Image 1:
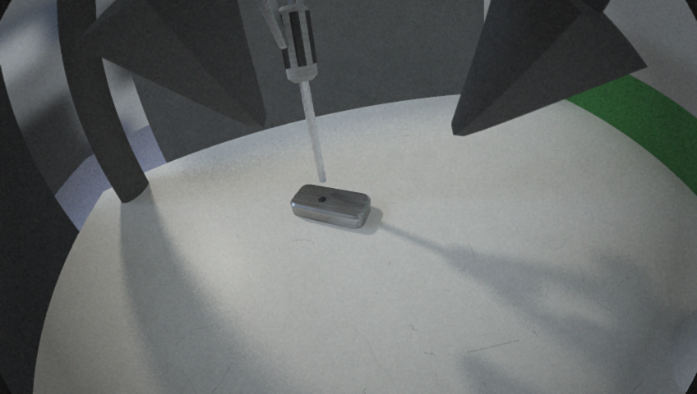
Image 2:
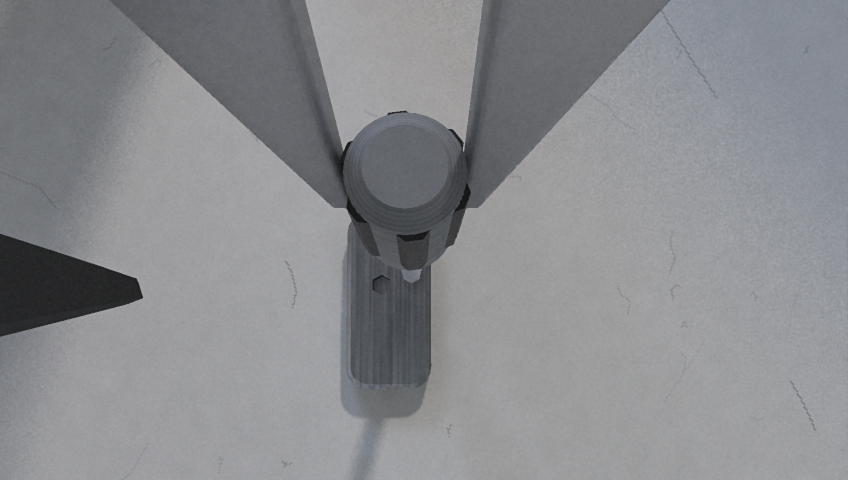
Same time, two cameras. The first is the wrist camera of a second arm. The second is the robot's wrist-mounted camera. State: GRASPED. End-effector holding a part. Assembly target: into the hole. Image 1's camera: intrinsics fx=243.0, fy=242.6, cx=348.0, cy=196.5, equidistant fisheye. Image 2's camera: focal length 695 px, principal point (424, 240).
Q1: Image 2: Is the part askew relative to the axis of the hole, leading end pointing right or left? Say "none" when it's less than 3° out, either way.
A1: none
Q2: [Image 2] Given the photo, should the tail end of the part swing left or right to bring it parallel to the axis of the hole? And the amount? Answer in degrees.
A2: Left, 1°
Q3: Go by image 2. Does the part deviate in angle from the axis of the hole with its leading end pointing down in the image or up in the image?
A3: Down
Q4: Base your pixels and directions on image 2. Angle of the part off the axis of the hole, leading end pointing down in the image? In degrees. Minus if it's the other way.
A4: 2
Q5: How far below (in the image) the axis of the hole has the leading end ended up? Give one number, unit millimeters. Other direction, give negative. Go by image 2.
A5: -2.7
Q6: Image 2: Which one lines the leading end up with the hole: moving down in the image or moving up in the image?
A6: Down
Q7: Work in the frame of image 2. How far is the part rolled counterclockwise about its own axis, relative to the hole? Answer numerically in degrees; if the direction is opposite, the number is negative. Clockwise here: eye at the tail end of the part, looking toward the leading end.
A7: 0
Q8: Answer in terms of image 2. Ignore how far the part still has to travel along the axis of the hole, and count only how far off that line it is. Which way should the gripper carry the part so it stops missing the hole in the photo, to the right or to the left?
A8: It should carry it to the left.
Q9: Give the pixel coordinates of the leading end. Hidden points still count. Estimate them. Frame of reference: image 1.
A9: (323, 181)
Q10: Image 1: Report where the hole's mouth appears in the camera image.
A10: (322, 199)
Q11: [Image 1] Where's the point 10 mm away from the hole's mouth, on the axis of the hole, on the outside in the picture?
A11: (320, 189)
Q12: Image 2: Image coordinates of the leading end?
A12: (411, 274)
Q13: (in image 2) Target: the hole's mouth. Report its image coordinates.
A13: (381, 284)
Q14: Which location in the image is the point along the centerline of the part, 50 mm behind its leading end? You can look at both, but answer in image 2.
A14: (410, 249)
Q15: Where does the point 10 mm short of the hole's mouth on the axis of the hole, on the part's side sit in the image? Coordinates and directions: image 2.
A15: (379, 282)
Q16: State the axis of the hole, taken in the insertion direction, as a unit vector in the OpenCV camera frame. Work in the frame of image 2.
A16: [0.00, 0.14, 0.99]
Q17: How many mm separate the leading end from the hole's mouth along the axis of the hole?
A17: 9.2 mm
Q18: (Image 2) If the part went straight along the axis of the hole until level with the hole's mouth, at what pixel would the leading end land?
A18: (412, 276)
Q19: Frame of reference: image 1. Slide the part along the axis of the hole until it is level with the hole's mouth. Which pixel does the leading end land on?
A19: (324, 190)
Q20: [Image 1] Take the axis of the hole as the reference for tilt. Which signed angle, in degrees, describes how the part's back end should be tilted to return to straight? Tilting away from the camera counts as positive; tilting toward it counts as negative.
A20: -2°
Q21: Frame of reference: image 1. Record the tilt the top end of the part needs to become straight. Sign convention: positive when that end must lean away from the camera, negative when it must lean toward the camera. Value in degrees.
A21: -2°
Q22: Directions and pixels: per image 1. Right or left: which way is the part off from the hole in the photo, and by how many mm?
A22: Right, 3.3 mm
